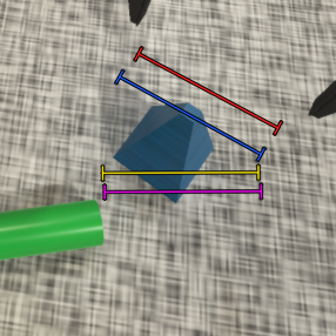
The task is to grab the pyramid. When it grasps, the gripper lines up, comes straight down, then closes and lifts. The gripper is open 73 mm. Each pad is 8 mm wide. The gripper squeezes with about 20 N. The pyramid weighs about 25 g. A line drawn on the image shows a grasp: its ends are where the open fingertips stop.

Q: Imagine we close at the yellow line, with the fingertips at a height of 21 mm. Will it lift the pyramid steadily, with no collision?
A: No.
